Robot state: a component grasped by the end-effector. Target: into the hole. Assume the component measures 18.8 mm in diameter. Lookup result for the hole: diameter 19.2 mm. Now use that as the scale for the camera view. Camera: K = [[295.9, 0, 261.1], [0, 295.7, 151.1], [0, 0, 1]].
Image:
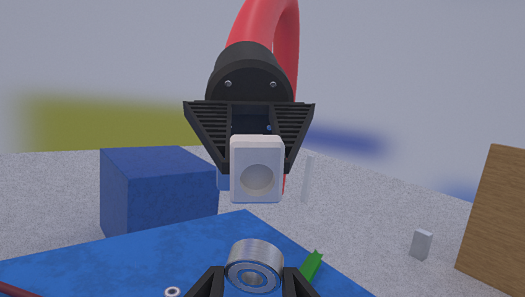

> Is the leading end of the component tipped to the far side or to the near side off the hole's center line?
near side
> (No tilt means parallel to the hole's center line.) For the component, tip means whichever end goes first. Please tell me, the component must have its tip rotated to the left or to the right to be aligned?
To the left.
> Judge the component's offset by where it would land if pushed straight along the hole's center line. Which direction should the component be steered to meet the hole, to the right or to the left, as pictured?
It should be steered to the right.
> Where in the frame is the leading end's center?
[256, 257]
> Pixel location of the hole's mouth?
[257, 180]
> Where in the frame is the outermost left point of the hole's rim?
[239, 183]
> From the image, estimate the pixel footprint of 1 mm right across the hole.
1.9
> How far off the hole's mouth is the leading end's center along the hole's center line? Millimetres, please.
61.7 mm
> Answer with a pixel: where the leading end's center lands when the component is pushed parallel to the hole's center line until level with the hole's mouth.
[248, 181]
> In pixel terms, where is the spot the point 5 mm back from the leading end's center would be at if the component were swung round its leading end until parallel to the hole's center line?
[258, 267]
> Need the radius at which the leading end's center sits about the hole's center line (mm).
4.7 mm
